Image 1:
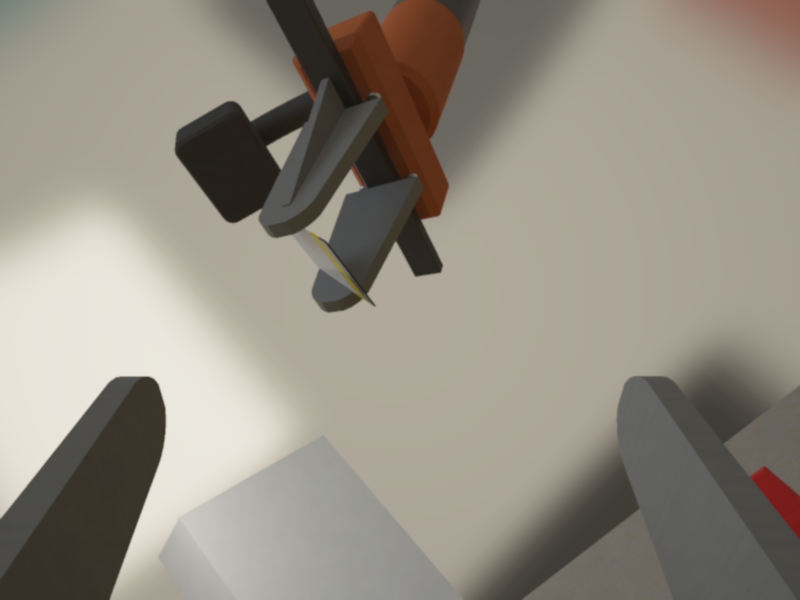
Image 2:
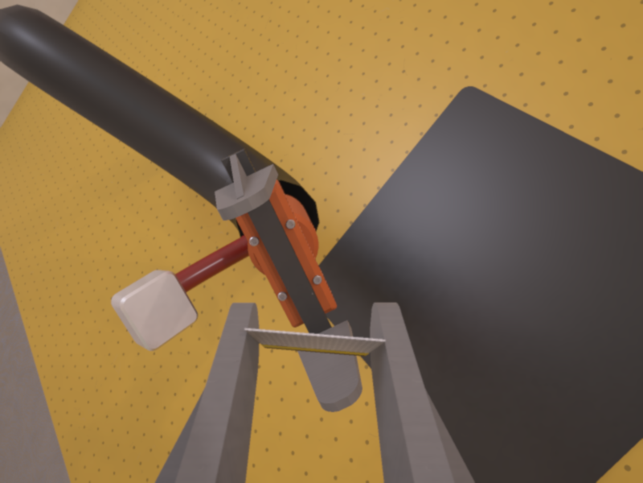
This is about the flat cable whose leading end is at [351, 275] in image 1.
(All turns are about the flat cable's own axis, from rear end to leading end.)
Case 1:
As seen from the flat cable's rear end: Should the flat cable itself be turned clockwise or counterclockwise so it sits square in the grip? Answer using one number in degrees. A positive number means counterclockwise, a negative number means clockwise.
5
